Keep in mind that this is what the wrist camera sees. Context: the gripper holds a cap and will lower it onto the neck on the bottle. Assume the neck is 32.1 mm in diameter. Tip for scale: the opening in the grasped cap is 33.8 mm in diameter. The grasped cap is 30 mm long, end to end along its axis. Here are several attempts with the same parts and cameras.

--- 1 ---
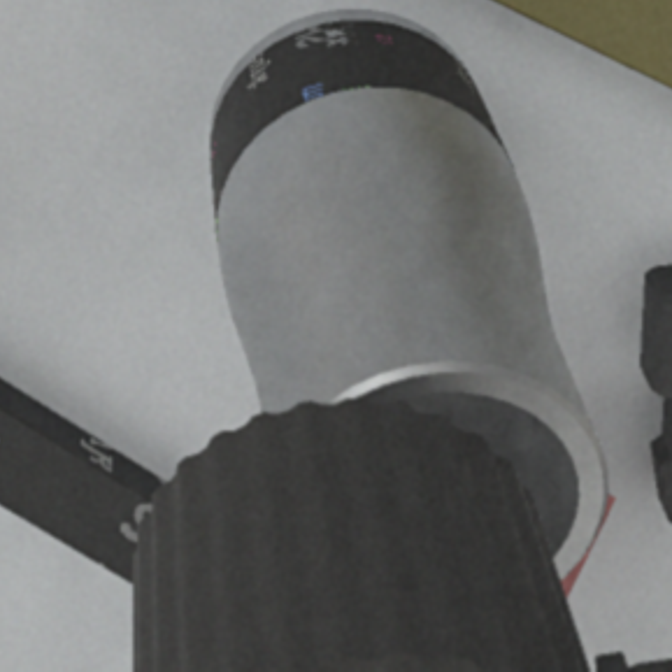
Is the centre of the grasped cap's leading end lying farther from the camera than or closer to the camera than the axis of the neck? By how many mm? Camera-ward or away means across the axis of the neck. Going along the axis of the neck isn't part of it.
Farther, 2.7 mm

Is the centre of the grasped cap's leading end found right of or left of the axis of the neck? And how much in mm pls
Left, 10.7 mm

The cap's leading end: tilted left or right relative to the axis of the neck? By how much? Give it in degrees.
Left, 0.1°

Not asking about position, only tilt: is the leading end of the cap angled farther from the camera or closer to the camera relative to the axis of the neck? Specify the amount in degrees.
Closer, 1.9°
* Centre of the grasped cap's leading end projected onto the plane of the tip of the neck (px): (334, 547)
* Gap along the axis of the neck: 2.0 mm

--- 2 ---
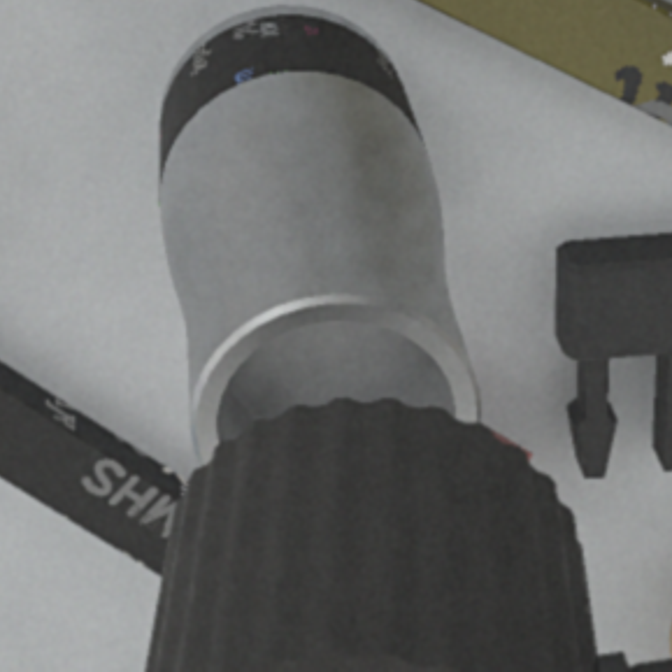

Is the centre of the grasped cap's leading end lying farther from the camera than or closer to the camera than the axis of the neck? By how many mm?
Closer, 1.7 mm

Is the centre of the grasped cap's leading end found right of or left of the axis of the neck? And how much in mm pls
Right, 1.2 mm

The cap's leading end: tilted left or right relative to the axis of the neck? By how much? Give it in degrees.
Right, 8.4°

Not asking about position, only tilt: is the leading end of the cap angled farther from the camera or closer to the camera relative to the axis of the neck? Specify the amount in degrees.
Closer, 1.9°
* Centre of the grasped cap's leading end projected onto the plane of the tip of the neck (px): (344, 408)
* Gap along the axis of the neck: 24.6 mm

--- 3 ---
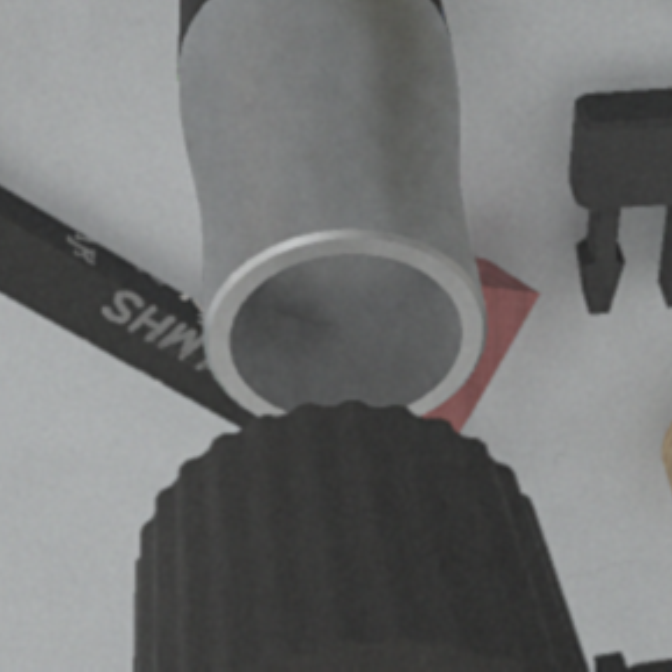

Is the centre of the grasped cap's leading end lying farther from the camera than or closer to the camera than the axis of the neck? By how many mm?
Closer, 2.3 mm

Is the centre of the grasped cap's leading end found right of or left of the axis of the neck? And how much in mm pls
Left, 3.1 mm

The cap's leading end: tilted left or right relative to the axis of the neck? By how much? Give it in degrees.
Left, 2.6°

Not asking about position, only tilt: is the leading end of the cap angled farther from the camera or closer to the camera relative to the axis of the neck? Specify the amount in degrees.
Farther, 11.4°
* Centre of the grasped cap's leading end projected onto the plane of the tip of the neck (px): (316, 328)
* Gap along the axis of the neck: 32.8 mm

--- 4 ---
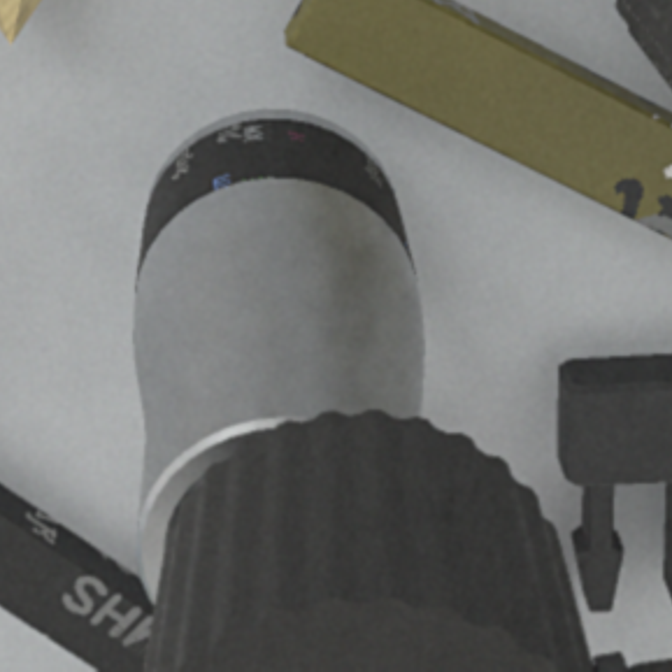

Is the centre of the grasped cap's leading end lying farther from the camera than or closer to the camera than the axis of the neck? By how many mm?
Closer, 3.3 mm

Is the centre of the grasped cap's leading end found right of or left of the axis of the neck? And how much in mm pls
Right, 6.8 mm

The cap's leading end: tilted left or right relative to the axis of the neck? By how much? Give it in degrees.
Right, 2.6°

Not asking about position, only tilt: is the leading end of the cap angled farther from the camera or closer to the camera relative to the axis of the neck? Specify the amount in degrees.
Farther, 4.5°
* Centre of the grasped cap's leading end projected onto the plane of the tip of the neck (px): (353, 523)
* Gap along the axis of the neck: 10.9 mm

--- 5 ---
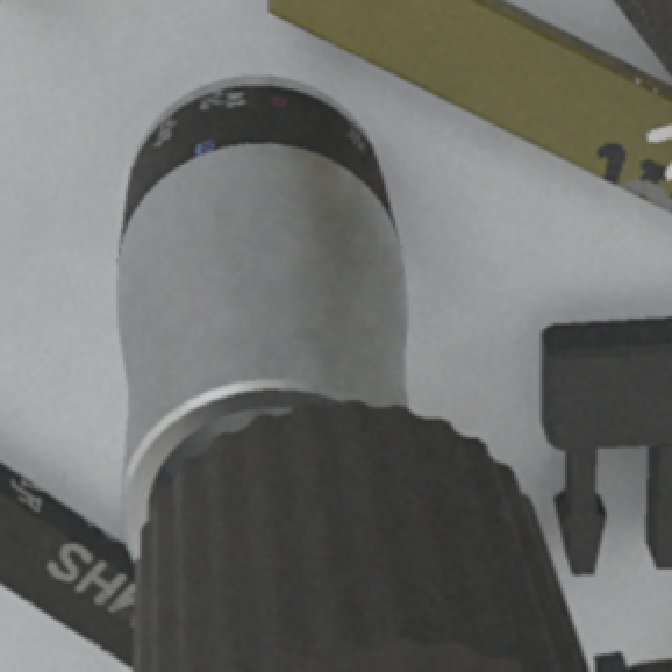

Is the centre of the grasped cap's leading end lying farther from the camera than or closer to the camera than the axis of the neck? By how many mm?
Closer, 2.7 mm

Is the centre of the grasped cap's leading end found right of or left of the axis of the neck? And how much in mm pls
Right, 6.0 mm

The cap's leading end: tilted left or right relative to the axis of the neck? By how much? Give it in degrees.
Left, 1.7°

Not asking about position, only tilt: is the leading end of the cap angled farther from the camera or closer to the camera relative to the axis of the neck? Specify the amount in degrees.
Closer, 2.7°
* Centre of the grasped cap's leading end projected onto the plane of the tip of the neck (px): (329, 490)
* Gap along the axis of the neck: 12.6 mm

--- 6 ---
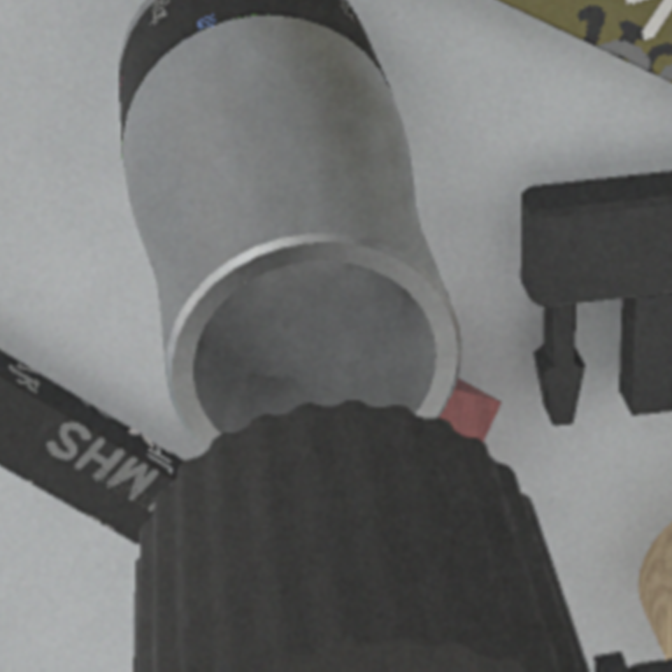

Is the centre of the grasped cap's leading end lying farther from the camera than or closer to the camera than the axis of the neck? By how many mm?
Farther, 6.5 mm

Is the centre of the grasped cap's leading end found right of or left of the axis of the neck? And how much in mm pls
Left, 2.3 mm

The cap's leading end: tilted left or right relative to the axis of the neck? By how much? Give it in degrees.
Right, 2.4°

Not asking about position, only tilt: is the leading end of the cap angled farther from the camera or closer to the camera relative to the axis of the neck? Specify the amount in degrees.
Farther, 1.2°
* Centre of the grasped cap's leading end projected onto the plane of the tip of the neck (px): (305, 419)
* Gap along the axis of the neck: 23.9 mm
